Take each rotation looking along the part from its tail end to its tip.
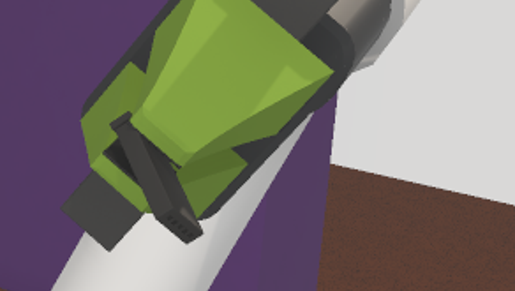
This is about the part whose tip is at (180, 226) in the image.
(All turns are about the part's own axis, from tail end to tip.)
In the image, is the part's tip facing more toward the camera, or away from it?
Toward
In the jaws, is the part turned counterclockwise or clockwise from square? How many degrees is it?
Counterclockwise, 22°
